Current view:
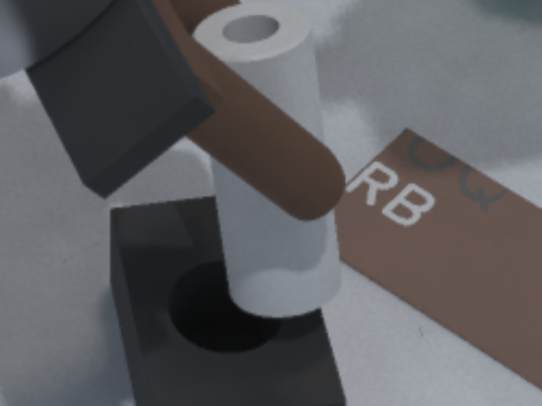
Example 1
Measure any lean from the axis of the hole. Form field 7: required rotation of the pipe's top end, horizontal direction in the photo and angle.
Right, 11°
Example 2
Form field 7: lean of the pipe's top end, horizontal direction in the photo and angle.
Left, 11°
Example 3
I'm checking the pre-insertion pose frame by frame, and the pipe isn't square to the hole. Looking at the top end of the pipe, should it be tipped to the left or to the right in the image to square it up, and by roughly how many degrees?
To the right, about 11°
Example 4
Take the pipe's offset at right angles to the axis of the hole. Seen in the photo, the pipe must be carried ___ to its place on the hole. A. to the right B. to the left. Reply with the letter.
B
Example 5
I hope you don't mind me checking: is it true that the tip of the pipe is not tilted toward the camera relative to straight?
No
